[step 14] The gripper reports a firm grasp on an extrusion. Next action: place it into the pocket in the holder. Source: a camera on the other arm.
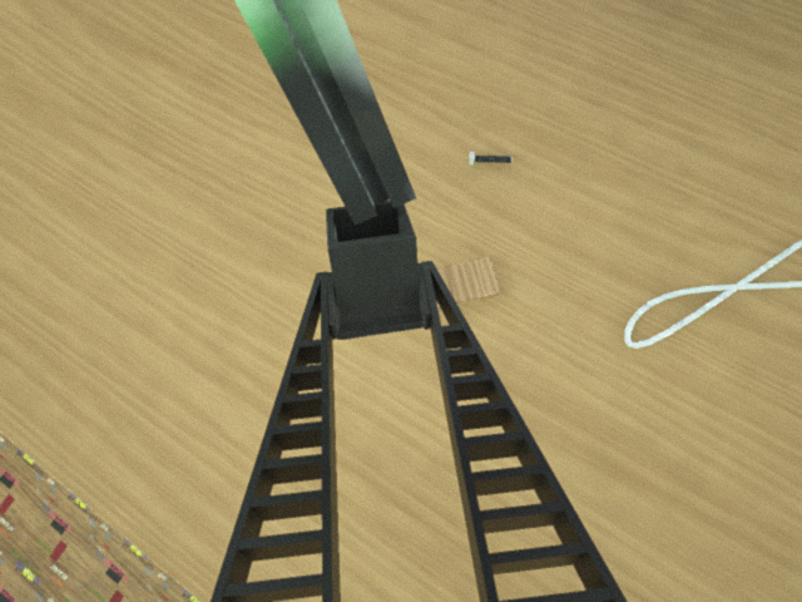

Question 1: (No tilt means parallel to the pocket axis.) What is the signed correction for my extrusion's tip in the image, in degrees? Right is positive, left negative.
-17°

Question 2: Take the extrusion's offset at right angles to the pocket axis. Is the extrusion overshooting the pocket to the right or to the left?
right

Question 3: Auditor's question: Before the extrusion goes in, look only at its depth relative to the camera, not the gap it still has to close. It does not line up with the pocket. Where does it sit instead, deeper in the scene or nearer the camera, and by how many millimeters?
Deeper in the scene, 5.1 mm

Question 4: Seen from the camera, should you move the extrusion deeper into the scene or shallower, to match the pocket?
Shallower

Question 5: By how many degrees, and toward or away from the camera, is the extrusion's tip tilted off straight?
6 degrees, away from the camera.

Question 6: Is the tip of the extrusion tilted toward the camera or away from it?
away

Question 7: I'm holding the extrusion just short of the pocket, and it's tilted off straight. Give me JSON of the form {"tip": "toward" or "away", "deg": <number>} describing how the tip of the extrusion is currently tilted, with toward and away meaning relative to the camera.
{"tip": "away", "deg": 6}
